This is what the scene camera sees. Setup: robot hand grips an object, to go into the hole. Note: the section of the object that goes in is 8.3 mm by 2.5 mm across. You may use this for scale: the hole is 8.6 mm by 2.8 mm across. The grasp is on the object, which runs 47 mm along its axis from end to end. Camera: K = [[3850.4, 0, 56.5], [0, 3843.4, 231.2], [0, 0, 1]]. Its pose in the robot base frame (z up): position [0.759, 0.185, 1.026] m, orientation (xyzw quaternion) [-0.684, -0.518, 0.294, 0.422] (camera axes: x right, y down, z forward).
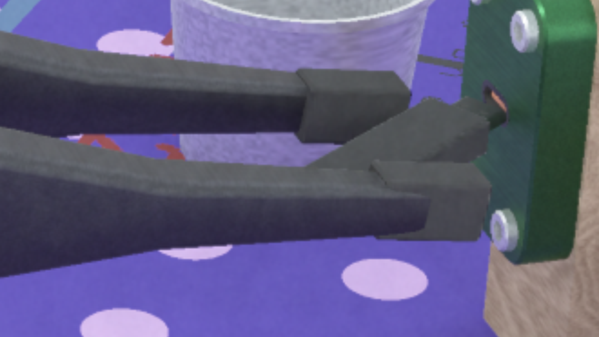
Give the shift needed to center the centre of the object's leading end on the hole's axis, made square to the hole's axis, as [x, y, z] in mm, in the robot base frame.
[-1.4, 0.0, 0.1]

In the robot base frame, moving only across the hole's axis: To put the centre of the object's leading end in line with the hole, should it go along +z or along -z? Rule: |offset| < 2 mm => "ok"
ok

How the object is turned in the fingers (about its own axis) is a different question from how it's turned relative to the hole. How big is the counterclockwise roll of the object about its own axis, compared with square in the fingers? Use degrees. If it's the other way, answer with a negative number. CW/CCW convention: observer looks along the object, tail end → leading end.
0

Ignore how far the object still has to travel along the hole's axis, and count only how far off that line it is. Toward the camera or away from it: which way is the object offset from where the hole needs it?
Toward

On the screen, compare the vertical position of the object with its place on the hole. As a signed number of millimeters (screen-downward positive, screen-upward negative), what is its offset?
+0.8 mm

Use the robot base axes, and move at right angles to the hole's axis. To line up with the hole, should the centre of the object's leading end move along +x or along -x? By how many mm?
1.4 mm -x

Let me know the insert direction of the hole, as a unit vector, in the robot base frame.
[0.00, 1.00, 0.00]

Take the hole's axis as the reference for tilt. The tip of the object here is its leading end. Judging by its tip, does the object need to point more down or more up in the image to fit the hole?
down

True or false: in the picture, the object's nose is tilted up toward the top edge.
True

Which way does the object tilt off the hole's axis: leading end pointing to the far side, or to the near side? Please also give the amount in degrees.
29° to the far side

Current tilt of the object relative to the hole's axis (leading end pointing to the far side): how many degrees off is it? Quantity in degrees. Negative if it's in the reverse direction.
+29

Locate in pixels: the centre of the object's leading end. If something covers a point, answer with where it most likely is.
(485, 109)

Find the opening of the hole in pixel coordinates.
(495, 103)

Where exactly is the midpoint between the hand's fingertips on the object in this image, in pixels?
(436, 154)

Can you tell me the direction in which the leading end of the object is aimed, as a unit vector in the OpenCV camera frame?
[0.65, -0.34, 0.68]

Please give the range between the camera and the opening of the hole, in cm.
58.6 cm

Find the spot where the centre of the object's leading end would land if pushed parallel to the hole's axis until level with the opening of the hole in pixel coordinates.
(498, 108)
